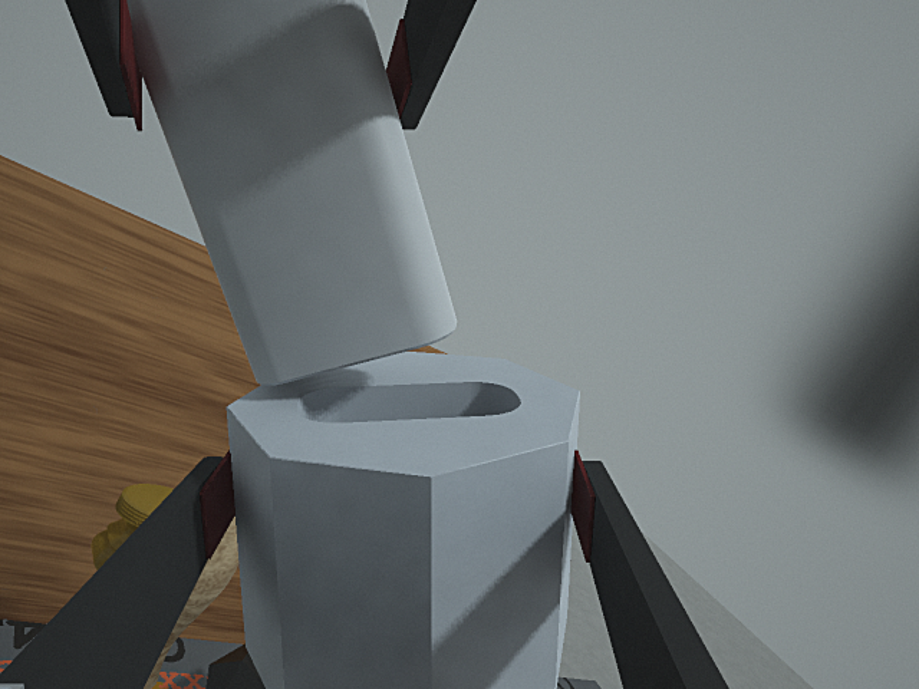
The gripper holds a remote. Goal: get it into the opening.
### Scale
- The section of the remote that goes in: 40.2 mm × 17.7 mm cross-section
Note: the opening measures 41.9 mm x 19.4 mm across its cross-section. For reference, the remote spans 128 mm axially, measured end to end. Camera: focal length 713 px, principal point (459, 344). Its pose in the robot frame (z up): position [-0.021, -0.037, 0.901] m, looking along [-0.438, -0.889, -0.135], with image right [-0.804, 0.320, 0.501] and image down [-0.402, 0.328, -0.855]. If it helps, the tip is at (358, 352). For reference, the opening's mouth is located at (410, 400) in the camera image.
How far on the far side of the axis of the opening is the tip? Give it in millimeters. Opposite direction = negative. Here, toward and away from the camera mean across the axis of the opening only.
+7.1

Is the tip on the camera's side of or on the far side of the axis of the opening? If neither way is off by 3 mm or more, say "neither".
far side

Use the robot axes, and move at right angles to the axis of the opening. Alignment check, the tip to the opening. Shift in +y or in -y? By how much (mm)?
9.0 mm +y

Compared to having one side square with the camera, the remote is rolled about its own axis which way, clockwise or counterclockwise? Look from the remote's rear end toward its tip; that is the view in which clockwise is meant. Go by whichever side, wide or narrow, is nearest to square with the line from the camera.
clockwise

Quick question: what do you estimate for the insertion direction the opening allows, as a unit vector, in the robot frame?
[-0.50, 0.08, -0.87]

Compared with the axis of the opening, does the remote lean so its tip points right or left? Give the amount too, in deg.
16° right

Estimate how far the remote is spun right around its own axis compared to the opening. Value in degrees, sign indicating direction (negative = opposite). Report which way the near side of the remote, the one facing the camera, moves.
-10

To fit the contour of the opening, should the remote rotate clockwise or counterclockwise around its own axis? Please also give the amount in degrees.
10° counterclockwise

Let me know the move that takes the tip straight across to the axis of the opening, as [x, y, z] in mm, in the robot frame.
[-6.6, 9.0, 4.6]

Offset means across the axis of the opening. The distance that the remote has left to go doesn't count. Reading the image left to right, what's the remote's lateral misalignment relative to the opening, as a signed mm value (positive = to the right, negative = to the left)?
-9.7 mm

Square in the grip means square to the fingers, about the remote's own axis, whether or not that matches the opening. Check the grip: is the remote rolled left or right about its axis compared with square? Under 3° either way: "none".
left

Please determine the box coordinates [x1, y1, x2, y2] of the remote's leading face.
[261, 322, 454, 385]

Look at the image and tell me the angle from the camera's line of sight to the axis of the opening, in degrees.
70

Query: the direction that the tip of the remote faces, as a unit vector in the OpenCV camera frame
[0.26, 0.93, 0.27]

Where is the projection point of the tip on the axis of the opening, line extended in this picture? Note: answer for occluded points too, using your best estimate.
(409, 362)

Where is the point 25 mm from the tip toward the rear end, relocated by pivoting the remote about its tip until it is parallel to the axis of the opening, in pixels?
(354, 223)

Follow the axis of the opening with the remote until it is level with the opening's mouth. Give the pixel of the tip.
(359, 389)

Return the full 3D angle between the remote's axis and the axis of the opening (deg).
16
